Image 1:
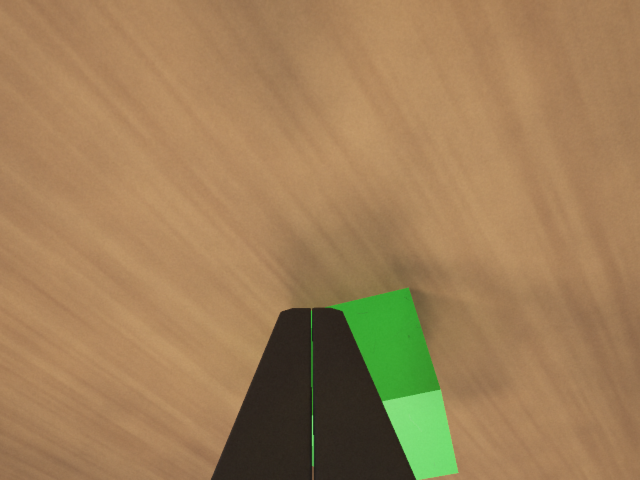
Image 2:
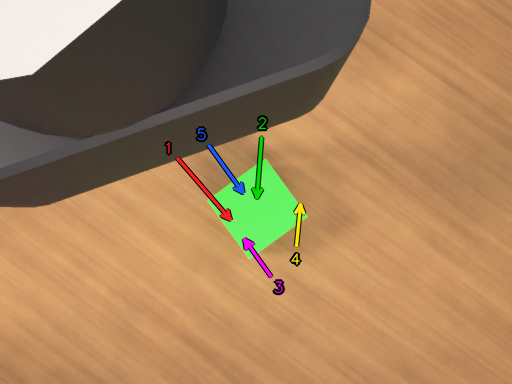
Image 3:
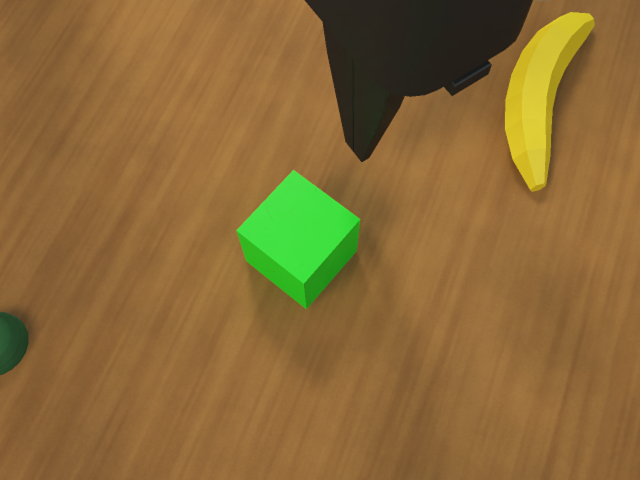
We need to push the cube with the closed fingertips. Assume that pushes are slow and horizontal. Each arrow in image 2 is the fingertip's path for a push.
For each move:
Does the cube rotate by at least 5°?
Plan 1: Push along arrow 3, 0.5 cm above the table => Yes
